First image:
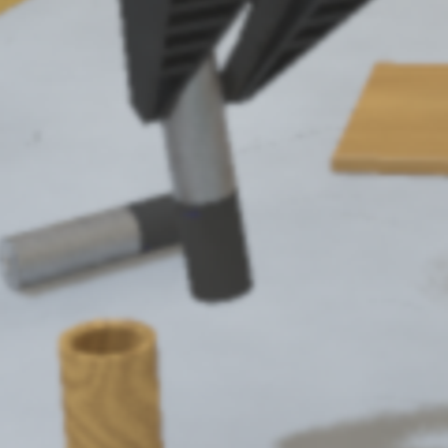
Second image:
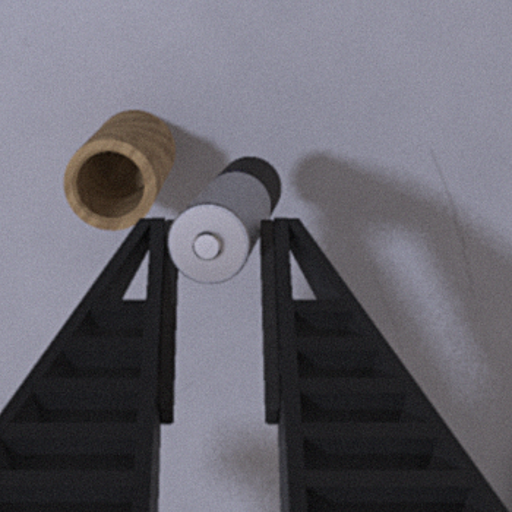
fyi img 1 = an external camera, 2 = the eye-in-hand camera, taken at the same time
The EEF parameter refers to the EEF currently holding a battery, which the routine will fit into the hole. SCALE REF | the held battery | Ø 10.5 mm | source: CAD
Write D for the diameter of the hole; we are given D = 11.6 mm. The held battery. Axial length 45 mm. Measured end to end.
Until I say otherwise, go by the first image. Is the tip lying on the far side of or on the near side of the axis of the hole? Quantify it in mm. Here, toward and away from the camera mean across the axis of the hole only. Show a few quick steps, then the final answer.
The first image: tip at (222, 291), hole at (107, 338)
The second image: tip at (250, 187), hole at (109, 185)
Let g be the gap along the axis, d the offset away from the first image's camera, and s the offset to the right in the first image
s ≈ 18.9 mm
In the first image it looks 6.2 mm out along the axis: 0.91 g + 0.41 d - 0.01 s = 6.2
In the second image it looks -13.4 mm out along the axis: 0.29 g - 0.96 d = -13.4
Solving: g = 0.6 mm, d = 14.2 mm
=> 14.2 mm to the far side

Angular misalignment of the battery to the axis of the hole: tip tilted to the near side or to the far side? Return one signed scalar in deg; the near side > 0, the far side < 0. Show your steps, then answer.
If it were straight, the battery would be seen about 67° from end-on
It's seen about 67° from end-on
Its tail end leans 67 - 67 = 0°
=> 0

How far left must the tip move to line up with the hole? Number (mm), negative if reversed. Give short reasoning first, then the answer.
Tip at (222, 291), hole at (107, 338)
Gap along the axis ≈ 0.7 mm
Pushed straight in, it lands at (222, 295)
Its miss has a component of 117.6 px right
Scale that way ≈ 6.24 px/mm
Offset = 117.6 / 6.24 = 18.8 mm
=> 18.8
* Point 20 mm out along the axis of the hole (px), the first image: (99, 221)
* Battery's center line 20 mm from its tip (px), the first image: (203, 178)
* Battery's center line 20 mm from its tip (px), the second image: (234, 209)
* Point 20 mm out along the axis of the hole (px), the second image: (86, 217)
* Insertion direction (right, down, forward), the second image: [0.07, -0.32, 0.95]
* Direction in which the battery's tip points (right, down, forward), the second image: [0.15, -0.24, 0.96]
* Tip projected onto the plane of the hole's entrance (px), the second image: (250, 186)
